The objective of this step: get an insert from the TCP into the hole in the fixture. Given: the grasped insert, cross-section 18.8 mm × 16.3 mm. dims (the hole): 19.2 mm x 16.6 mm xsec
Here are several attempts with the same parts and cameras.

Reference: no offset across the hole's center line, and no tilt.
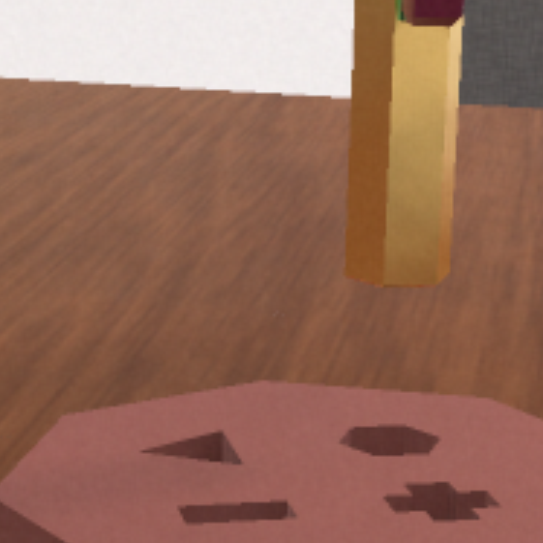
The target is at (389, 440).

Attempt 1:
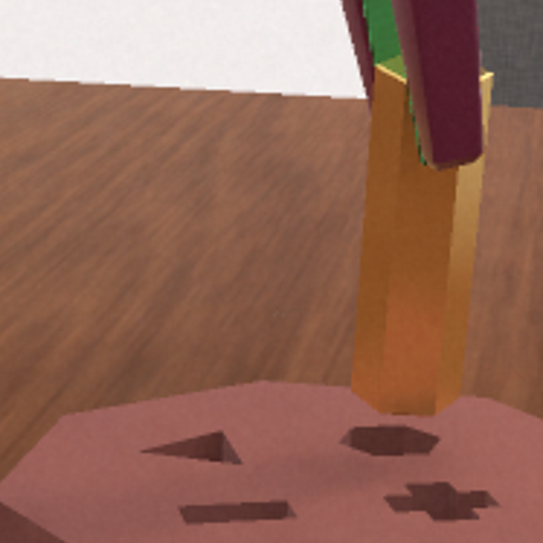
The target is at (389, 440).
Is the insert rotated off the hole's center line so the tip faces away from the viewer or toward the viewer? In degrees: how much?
8° away
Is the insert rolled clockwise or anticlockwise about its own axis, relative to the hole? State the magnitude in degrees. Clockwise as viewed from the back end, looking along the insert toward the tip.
14° clockwise
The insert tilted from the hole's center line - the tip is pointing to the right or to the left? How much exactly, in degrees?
2° left
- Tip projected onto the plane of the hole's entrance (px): (402, 458)
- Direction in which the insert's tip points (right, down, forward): [-0.08, 0.89, 0.44]

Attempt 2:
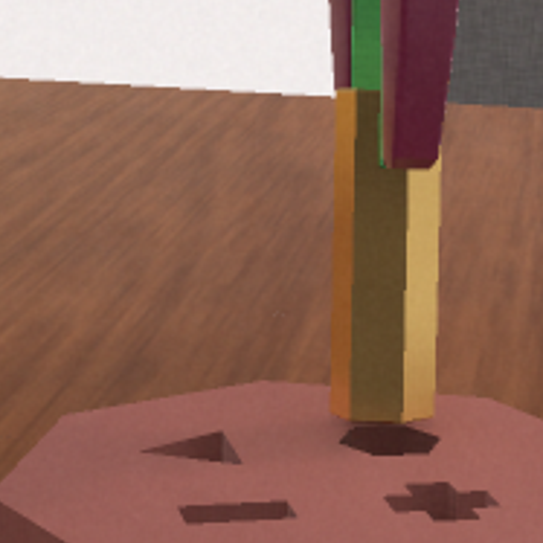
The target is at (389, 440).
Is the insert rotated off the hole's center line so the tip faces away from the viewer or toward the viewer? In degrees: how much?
9° toward
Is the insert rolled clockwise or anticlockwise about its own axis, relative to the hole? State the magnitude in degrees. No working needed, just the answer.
23° clockwise
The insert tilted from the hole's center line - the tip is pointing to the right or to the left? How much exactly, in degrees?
1° right
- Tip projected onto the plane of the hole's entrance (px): (381, 431)
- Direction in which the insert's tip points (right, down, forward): [-0.02, 0.99, 0.17]

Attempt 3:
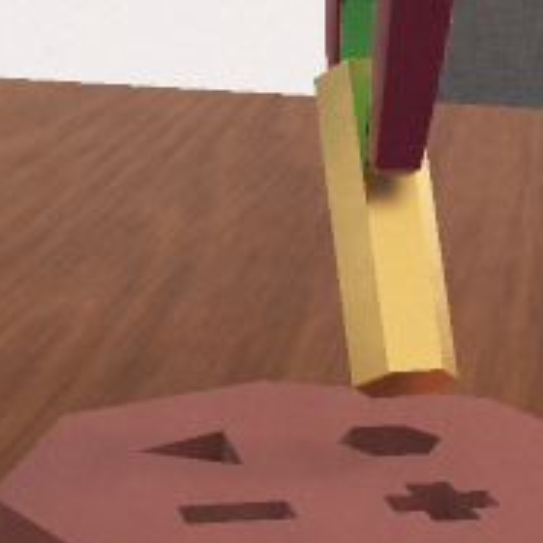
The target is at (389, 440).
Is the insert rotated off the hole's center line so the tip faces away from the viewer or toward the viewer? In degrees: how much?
31° toward
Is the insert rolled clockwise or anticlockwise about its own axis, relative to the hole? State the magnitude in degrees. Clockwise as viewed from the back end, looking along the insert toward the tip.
2° clockwise
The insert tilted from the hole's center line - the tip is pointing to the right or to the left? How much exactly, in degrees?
10° right
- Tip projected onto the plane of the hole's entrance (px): (402, 451)
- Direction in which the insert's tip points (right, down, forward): [0.13, 0.97, -0.22]

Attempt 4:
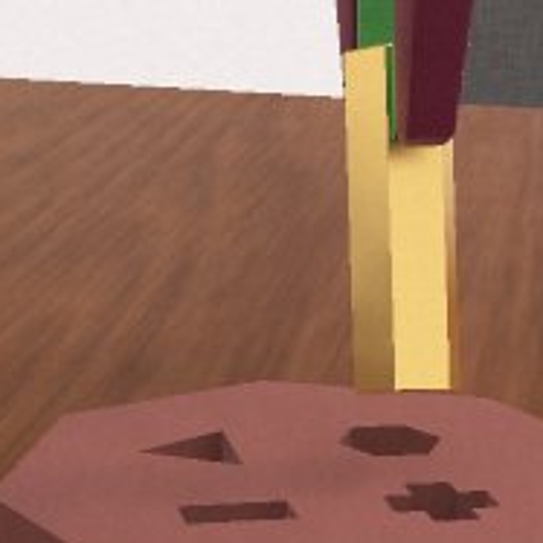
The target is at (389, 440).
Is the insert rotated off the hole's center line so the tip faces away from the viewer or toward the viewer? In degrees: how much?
17° toward
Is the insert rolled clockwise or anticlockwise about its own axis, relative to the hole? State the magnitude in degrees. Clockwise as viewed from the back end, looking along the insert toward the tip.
2° anticlockwise
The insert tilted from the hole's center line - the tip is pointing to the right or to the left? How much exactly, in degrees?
4° right
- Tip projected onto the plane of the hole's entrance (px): (404, 462)
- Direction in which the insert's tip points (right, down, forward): [0.03, 1.00, 0.02]
